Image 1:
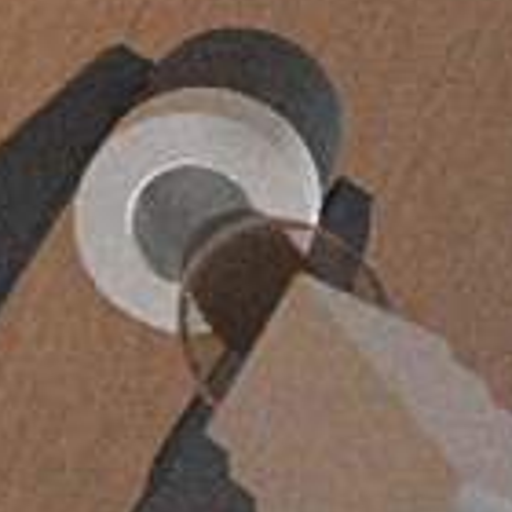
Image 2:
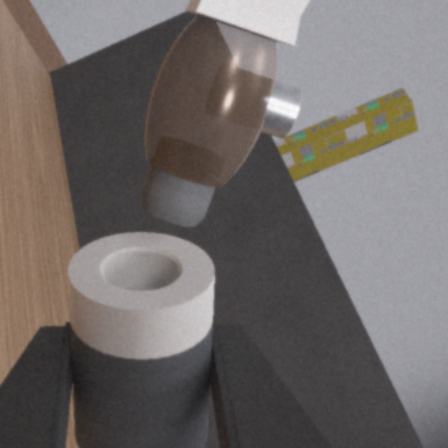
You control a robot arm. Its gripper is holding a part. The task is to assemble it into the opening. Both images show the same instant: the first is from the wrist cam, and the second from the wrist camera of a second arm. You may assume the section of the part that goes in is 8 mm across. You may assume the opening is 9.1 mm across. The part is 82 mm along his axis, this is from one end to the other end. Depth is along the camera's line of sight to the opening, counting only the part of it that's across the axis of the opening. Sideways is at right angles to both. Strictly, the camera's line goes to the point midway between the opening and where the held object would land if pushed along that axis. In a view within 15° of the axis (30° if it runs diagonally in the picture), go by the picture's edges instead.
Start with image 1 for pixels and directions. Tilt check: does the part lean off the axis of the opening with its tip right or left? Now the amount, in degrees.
21° left
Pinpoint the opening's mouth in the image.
(192, 224)
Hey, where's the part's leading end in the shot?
(232, 257)
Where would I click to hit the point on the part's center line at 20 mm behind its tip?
(313, 365)
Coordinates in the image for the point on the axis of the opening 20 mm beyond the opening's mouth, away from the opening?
(139, 335)
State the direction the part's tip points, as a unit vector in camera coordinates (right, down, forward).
[-0.42, -0.23, 0.88]
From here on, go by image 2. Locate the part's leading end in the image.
(168, 215)
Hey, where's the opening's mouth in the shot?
(141, 267)
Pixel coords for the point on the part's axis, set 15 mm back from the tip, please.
(212, 95)
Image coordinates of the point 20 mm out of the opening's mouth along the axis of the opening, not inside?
(141, 108)
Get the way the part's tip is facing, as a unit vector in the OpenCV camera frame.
[-0.32, 0.94, 0.14]
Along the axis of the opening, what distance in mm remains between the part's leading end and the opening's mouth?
6.0 mm
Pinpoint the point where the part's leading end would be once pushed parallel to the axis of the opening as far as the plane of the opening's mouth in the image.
(168, 259)
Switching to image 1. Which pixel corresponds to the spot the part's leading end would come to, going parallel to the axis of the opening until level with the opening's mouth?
(244, 227)
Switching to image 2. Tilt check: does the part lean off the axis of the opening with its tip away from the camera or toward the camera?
Toward
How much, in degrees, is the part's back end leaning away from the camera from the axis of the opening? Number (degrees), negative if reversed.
+14
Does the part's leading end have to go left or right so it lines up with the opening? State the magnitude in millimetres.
3.2 mm left
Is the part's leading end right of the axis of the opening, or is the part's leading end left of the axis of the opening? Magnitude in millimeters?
3.2 mm right
